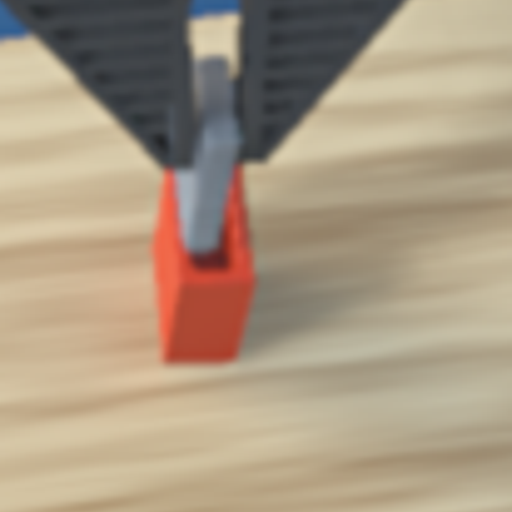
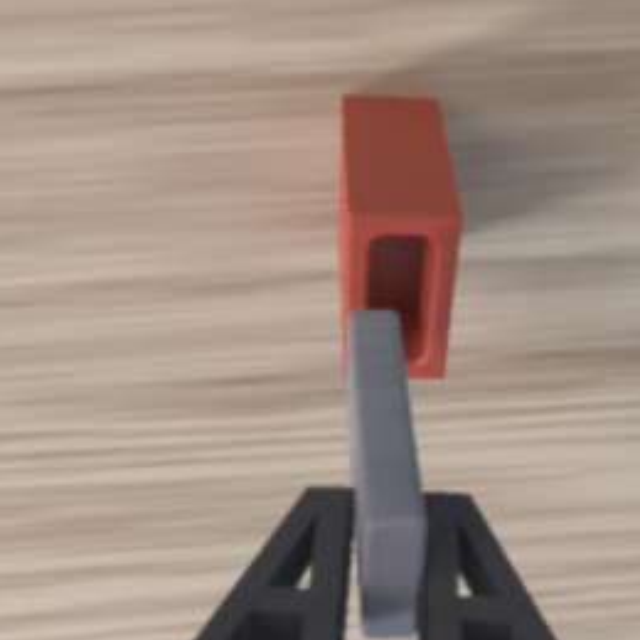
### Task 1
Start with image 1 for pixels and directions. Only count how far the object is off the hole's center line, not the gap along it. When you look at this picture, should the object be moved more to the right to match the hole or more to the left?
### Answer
right
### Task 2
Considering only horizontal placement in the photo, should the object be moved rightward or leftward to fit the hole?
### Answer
It should be moved rightward.
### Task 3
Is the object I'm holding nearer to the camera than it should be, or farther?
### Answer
It's nearer than it should be.
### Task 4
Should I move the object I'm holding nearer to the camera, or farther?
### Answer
I should move it farther.
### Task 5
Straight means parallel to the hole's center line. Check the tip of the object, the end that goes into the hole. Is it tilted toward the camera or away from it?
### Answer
Toward the camera
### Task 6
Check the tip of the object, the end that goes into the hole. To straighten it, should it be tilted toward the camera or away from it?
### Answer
Away from it
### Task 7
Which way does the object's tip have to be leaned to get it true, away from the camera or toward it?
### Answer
Away
